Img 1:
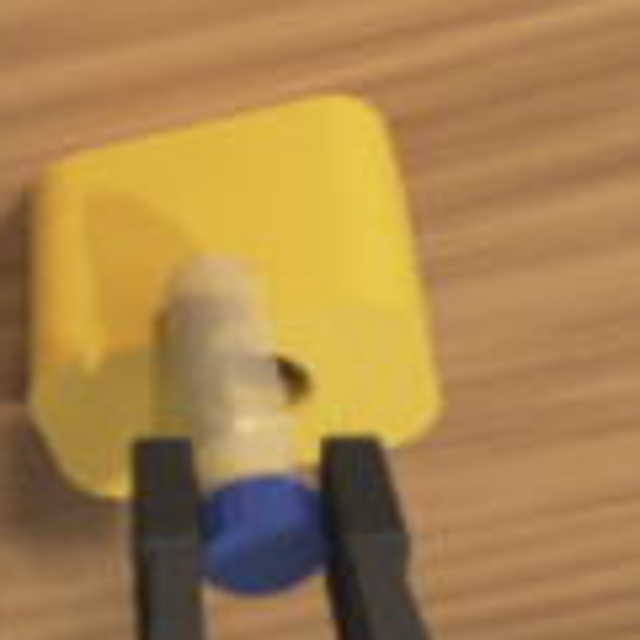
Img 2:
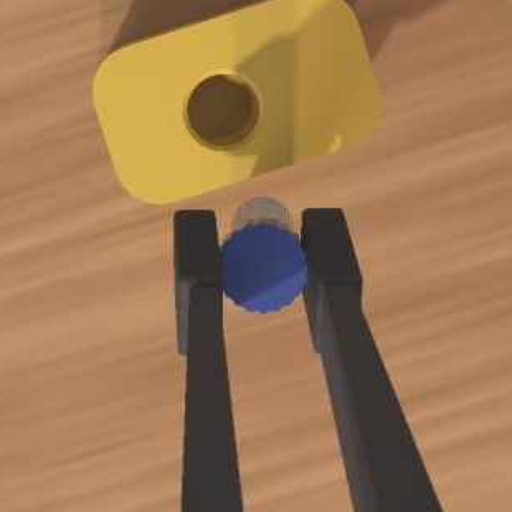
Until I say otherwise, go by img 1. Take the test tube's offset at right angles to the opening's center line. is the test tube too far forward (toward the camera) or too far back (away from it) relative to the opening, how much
too far forward, 20 mm

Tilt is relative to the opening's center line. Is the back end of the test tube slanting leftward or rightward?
It slants rightward.

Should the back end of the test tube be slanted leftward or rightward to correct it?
It should be slanted leftward.

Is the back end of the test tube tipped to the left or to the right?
right

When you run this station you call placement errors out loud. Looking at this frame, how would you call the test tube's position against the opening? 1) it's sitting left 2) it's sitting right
1
